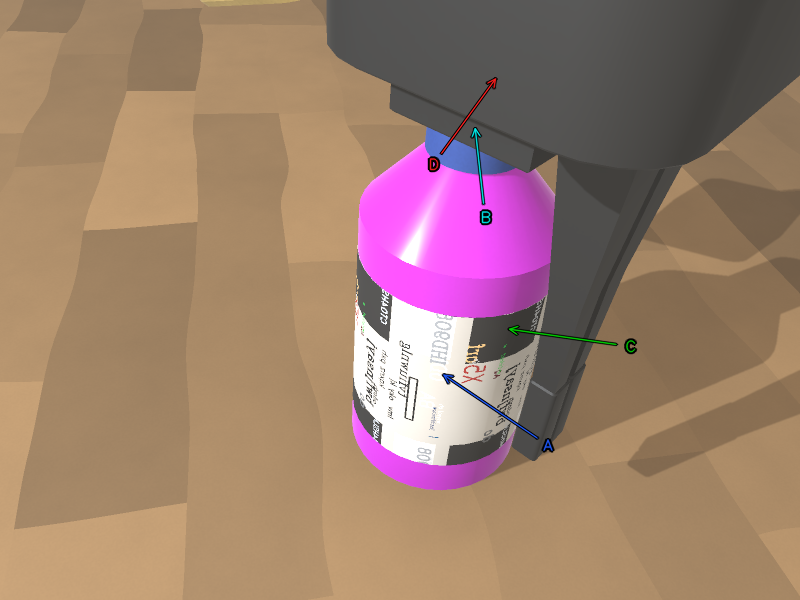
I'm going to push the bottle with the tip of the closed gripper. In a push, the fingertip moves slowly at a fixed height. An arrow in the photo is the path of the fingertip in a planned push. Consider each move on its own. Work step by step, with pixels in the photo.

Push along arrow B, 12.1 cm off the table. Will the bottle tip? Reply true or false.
Center of mass: [449, 312]
Path: [483, 203] to [475, 128]
The push is 12.1 cm up, and the edge of the base is 3.2 cm past the center of mass.
Tipping takes table friction over about 0.3, and most tables have more.
Answer: true

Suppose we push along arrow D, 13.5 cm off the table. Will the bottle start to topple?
Center of mass: [449, 312]
Path: [441, 153] to [495, 78]
The push is 13.5 cm up, and the edge of the base is 3.2 cm past the center of mass.
Tipping takes table friction over about 0.2, and most tables have more.
Answer: Yes.
